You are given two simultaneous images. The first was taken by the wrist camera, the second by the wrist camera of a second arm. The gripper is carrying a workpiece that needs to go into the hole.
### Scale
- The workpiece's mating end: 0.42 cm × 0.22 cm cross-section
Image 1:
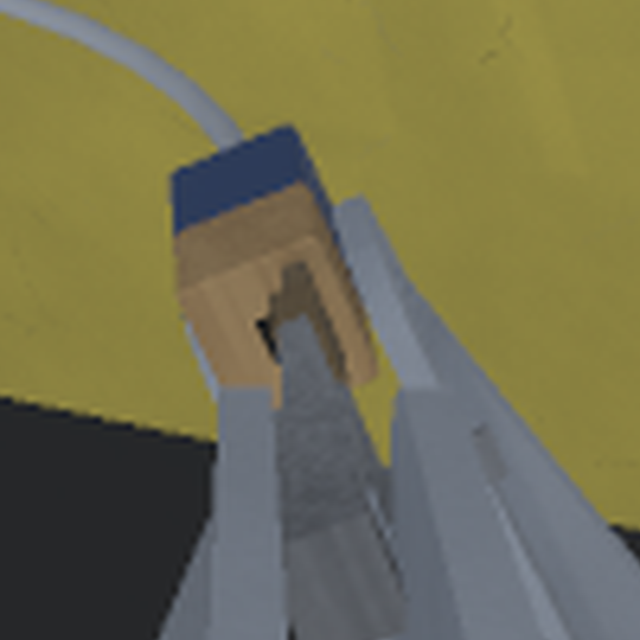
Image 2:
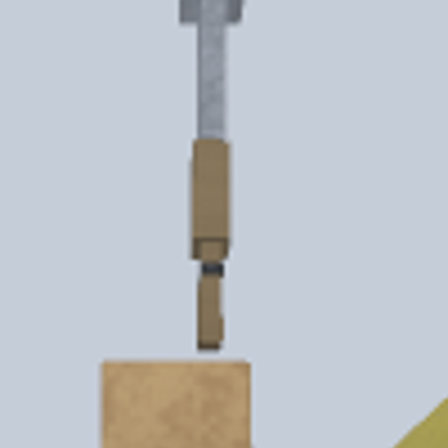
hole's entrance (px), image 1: [279, 337]
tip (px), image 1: [301, 284]
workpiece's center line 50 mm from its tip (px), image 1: [331, 529]
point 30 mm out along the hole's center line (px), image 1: [311, 545]
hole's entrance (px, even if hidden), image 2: [172, 363]
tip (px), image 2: [210, 347]
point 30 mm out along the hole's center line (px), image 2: [169, 51]
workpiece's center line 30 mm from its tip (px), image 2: [211, 67]
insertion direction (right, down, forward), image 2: [0.00, 0.99, -0.16]
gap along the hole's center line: 2 mm
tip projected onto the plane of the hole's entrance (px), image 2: [210, 365]
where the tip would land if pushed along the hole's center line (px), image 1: [300, 274]
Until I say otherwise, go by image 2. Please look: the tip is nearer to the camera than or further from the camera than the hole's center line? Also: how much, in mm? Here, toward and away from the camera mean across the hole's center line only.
further, 5 mm
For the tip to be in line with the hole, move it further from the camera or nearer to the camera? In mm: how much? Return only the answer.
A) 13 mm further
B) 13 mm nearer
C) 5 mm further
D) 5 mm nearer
D
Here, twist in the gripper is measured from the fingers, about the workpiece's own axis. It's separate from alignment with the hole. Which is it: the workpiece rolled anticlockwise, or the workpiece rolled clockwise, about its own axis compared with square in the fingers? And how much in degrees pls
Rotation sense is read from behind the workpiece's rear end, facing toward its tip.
Can't tell exactly from this view: somewhere between 3 degrees anticlockwise and 39 degrees anticlockwise. A closer look or another angle would help.
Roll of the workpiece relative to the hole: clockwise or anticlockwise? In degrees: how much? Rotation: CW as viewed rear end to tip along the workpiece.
Hard to tell from this view: somewhere between 29 degrees clockwise and 7 degrees anticlockwise. A closer look or another angle would help.
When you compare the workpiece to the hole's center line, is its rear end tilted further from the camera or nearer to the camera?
further
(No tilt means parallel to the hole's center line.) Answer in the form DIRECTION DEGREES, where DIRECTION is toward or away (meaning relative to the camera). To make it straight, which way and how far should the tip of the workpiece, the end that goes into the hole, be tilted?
away 12
